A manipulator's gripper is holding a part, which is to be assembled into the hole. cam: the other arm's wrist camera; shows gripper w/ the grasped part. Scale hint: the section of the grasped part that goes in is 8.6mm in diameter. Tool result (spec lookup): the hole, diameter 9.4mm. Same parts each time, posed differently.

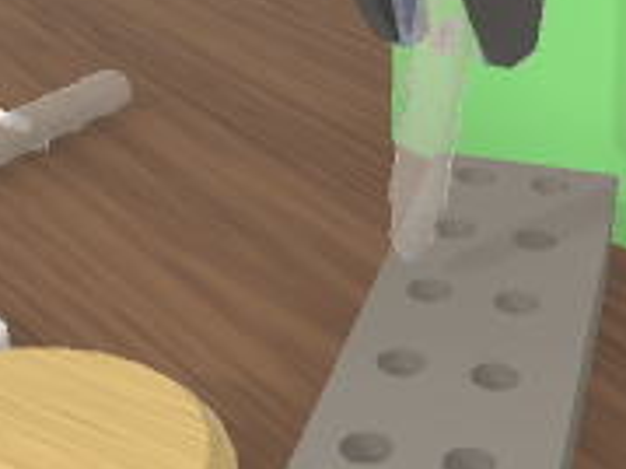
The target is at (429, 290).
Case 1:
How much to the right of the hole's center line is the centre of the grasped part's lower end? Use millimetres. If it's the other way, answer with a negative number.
-5

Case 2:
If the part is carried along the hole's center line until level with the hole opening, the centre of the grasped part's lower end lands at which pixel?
(407, 289)

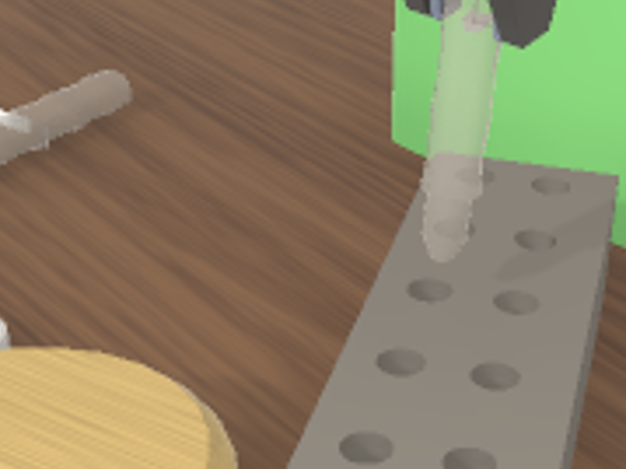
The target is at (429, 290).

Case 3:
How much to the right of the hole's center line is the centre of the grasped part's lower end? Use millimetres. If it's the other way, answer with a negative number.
+2

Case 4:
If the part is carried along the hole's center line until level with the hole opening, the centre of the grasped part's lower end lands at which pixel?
(438, 309)

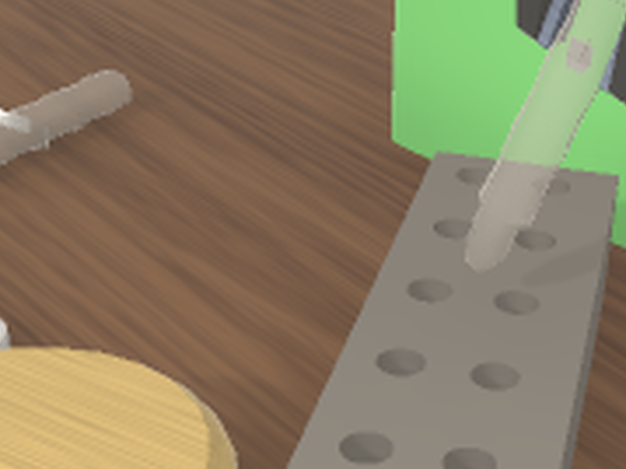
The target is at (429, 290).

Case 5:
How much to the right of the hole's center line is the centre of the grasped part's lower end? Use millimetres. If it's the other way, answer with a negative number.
+9

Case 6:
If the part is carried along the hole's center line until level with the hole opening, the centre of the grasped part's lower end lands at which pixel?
(473, 308)
